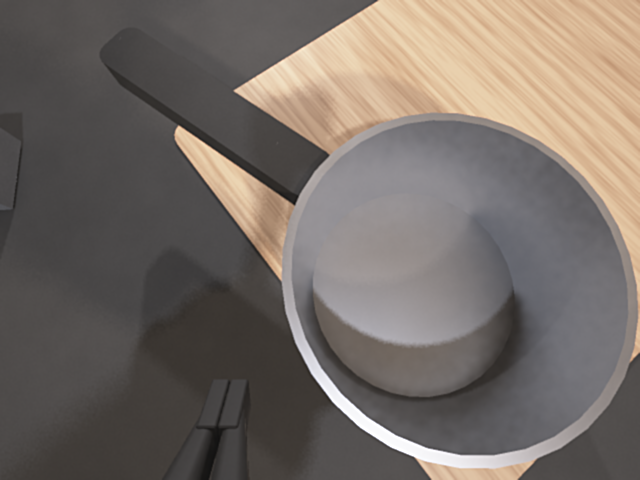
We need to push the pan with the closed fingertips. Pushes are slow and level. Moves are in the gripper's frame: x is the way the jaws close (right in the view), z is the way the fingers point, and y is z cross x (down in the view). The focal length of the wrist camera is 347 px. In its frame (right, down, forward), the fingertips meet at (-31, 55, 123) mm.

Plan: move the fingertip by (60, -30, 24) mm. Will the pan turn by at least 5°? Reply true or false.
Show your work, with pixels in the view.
The push goes from (232, 393) to (394, 284).
In the view, it goes mostly right.
The center of mass is at (412, 272). Projected to the push's height, it's at (429, 262).
The push's line passes through the center of mass.
Pushing right, through the center of mass, slides it with almost no turn.
Answer: false

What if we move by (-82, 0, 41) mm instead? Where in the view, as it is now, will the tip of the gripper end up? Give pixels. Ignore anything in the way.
(71, 323)

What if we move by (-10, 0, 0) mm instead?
(205, 394)
